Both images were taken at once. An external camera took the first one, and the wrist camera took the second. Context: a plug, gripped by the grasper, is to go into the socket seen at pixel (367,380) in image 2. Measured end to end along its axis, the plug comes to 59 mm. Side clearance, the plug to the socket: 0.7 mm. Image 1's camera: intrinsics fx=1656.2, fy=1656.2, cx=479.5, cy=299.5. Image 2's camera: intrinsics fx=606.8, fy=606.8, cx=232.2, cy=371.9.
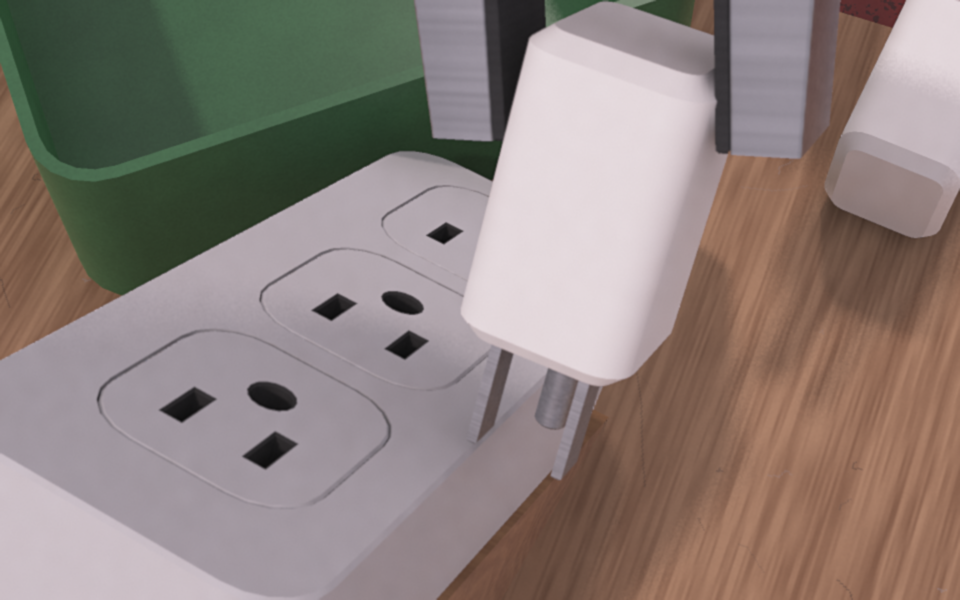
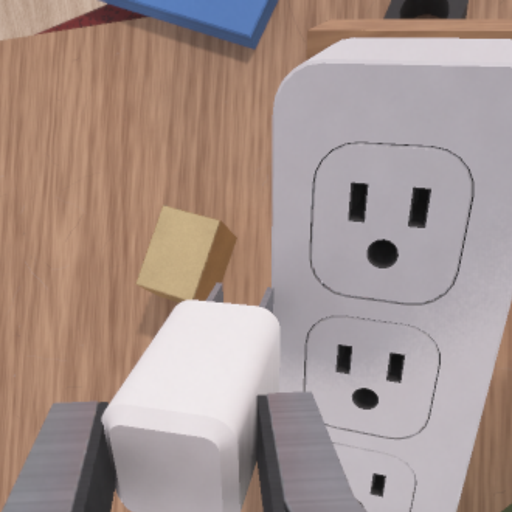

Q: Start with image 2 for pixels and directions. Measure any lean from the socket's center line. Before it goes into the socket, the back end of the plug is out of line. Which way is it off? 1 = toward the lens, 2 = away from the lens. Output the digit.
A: 1
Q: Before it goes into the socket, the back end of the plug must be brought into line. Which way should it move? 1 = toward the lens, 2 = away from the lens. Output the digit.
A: 2
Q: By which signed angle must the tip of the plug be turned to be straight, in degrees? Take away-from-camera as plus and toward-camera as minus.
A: -2°
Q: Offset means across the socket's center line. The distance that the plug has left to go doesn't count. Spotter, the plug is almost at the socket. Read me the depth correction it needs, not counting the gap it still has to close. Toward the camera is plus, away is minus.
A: -4.1 mm
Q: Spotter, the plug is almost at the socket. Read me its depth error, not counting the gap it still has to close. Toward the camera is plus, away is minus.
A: +4.1 mm
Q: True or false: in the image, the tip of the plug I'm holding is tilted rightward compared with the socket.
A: False
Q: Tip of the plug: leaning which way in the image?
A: Left
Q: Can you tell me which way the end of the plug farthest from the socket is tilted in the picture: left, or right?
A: Right
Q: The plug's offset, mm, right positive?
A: -34.7 mm
